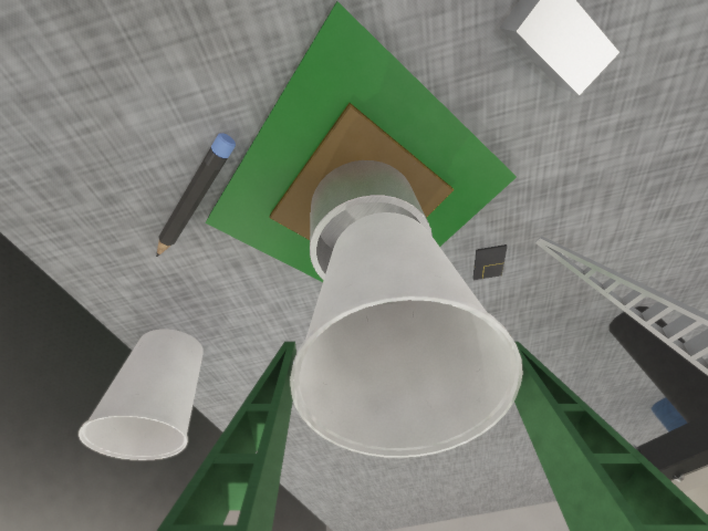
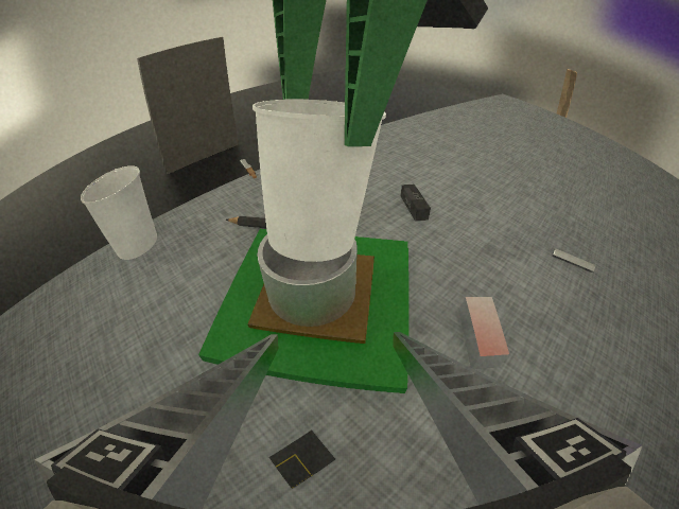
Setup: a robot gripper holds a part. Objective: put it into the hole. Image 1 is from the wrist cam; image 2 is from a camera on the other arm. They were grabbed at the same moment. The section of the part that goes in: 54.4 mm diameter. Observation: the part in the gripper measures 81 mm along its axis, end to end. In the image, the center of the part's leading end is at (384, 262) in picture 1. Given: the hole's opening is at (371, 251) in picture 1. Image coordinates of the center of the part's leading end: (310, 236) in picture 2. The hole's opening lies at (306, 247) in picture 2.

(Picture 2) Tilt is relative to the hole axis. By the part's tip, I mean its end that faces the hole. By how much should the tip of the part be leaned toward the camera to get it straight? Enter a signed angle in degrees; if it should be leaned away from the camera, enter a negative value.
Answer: -8.3°
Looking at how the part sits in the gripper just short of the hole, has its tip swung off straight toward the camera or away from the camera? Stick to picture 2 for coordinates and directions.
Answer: Its tip has swung 8.3° toward the camera.
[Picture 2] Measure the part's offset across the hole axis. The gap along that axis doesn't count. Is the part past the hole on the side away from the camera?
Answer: No
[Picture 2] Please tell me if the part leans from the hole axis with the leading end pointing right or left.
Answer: Left
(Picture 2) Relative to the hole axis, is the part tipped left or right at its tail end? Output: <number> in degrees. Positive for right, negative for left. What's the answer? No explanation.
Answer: 7.0
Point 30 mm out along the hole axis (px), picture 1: (379, 288)
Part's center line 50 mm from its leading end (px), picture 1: (394, 324)
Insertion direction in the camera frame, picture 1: [-0.09, -0.63, 0.77]
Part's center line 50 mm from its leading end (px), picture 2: (315, 160)
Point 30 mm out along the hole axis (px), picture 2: (303, 210)
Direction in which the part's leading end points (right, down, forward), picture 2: [-0.09, 0.83, 0.55]
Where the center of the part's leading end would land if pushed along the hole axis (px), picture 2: (312, 250)
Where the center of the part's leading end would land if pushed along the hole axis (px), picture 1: (380, 248)
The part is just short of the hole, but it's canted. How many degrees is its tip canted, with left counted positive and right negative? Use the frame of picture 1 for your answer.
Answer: -2.7°
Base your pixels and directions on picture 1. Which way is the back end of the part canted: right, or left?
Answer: It's canted left.
